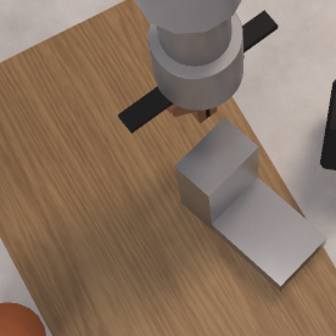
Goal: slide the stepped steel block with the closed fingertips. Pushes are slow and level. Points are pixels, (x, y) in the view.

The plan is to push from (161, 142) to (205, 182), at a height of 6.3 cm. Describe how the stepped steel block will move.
It slides, and turns counterclockwise by about 10° (seen from above).
